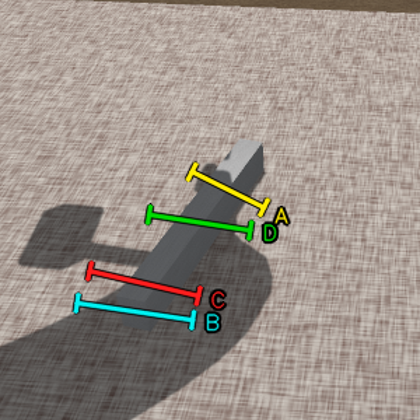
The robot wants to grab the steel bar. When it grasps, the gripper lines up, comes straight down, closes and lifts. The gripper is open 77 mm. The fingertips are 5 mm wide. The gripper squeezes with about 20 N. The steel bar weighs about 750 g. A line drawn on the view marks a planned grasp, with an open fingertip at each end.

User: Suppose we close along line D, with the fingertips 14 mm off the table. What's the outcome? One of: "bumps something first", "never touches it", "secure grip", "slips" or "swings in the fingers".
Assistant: secure grip
